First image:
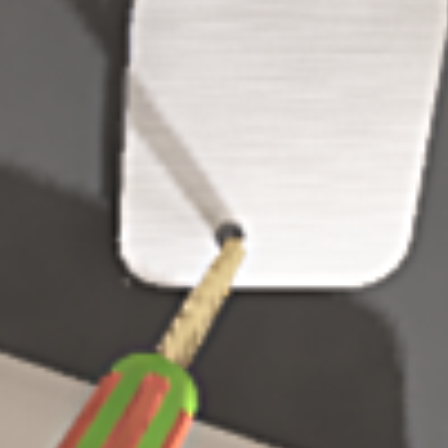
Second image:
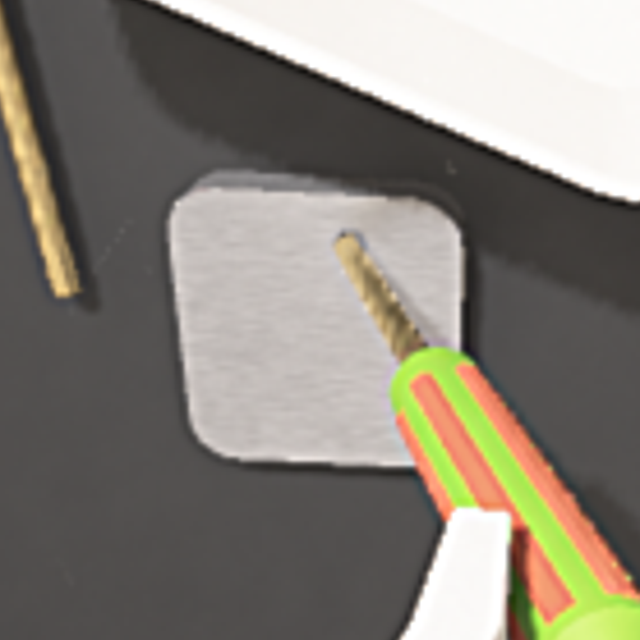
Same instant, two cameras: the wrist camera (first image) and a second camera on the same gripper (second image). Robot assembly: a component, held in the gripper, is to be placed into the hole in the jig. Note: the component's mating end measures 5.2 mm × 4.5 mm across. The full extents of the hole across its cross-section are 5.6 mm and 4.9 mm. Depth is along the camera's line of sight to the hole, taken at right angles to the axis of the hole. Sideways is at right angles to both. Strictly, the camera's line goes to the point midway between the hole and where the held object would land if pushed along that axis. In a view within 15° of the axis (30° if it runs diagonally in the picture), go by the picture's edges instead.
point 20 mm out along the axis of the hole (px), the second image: (332, 285)
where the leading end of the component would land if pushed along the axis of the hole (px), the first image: (229, 243)
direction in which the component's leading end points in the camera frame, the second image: [-0.35, -0.46, 0.82]
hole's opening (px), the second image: (350, 246)
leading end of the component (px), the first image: (233, 251)
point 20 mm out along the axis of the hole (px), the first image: (249, 272)

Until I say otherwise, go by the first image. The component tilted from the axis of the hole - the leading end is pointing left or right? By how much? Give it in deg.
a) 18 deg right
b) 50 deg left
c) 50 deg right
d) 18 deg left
a

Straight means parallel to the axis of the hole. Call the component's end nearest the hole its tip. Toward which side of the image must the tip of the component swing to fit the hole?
Left
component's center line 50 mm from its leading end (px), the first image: (172, 357)
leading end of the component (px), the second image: (346, 247)

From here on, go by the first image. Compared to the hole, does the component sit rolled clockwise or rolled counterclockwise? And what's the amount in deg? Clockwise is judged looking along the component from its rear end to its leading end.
Hard to tell from this view: somewhere between 29 deg clockwise and 10 deg counterclockwise. I'd look again from closer, or from another side.
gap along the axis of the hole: 4.4 mm
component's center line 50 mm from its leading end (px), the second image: (411, 352)
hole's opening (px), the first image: (230, 237)
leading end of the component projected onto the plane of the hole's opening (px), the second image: (350, 239)
